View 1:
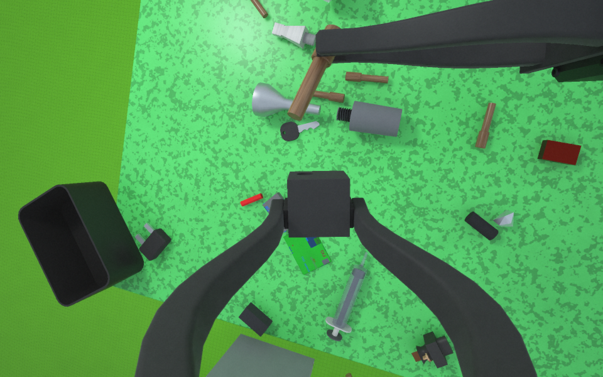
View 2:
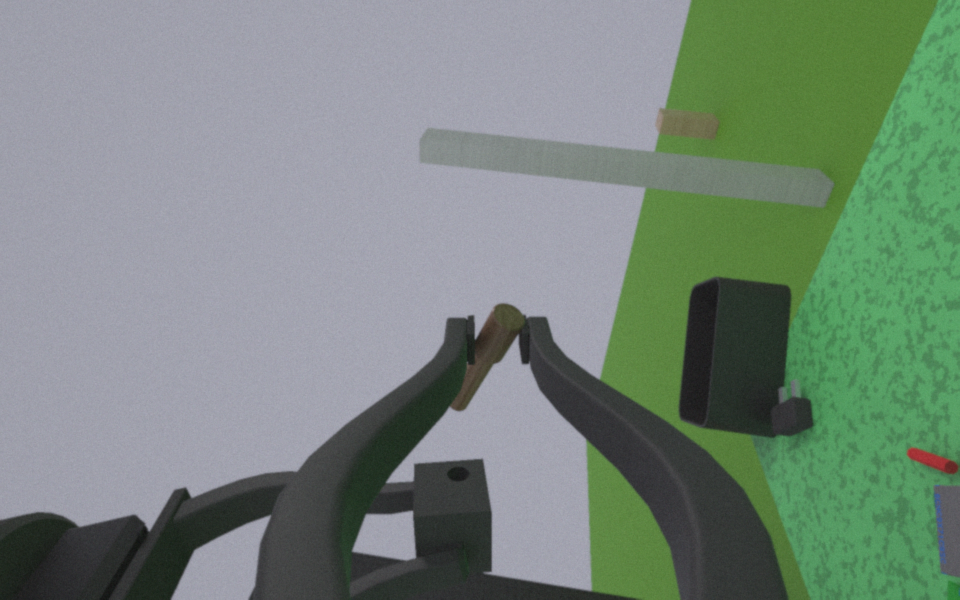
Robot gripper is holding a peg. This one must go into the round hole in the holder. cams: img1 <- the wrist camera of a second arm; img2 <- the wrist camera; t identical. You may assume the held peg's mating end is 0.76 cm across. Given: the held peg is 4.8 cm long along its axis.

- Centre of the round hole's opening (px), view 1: (305, 173)
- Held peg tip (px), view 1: (294, 116)
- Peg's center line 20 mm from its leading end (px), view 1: (311, 80)
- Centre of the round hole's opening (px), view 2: (458, 473)
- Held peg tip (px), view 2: (457, 401)
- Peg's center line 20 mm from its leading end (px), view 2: (476, 370)
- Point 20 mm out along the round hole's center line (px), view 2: (456, 427)
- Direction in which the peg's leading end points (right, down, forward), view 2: [-0.34, 0.65, 0.68]
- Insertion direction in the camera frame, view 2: [0.01, 0.93, 0.37]
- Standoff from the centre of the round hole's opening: 27.4 mm
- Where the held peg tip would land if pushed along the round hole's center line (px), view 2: (459, 465)
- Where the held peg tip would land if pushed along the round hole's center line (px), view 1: (295, 173)
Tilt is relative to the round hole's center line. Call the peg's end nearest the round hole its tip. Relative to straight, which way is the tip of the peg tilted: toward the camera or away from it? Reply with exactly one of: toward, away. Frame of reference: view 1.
toward
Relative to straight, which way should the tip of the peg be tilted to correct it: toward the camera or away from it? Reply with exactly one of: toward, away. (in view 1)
away
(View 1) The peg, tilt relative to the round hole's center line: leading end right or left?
Left
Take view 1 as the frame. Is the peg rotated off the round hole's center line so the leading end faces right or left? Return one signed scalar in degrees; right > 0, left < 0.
-25.7
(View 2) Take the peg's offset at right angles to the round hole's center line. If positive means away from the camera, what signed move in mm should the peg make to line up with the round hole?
-4.6 mm
